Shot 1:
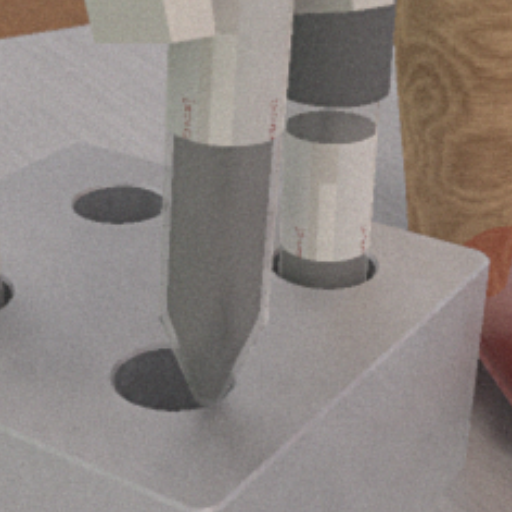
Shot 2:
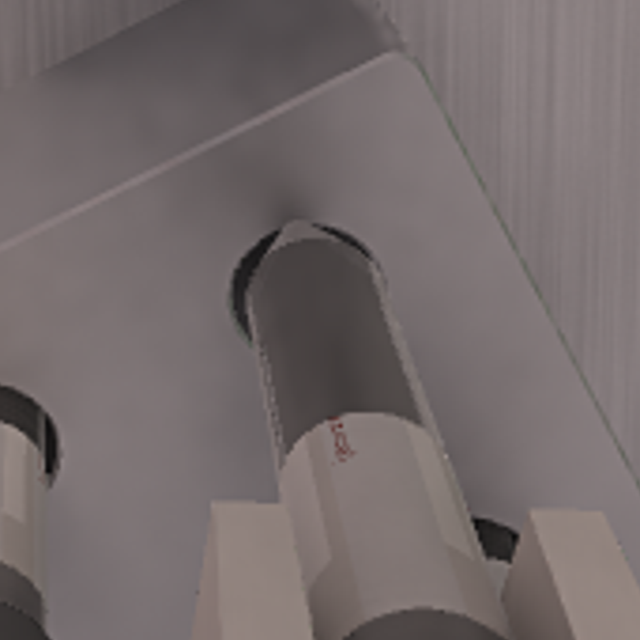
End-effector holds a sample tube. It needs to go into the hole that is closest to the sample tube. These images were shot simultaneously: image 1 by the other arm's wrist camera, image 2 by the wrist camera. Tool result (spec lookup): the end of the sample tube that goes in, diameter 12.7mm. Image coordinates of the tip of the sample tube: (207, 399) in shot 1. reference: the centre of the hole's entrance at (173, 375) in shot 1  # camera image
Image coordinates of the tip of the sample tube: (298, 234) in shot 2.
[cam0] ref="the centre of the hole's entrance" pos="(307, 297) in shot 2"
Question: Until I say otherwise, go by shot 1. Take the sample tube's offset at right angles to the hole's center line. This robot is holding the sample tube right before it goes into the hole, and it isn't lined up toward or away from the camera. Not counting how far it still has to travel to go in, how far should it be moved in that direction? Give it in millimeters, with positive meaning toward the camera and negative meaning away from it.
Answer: -6 mm
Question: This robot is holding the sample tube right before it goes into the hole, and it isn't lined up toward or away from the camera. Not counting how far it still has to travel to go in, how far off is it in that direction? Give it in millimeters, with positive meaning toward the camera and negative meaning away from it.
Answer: +6 mm
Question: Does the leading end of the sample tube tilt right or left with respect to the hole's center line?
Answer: Left
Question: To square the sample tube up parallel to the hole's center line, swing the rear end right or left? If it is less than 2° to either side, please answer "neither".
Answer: Left
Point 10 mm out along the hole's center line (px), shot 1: (173, 305)
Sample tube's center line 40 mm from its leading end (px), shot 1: (226, 78)
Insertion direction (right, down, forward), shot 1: [0.01, 0.88, 0.48]
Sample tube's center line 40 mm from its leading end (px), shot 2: (381, 544)
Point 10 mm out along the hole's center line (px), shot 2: (329, 360)
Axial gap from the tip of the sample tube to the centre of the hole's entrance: 0 mm
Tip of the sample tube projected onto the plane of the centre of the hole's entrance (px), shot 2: (298, 233)
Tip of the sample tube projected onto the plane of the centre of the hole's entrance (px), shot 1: (207, 400)
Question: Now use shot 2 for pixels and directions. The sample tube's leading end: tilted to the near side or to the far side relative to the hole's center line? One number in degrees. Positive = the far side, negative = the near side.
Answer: 1
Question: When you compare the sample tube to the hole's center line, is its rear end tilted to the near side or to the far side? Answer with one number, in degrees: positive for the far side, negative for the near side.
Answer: -1
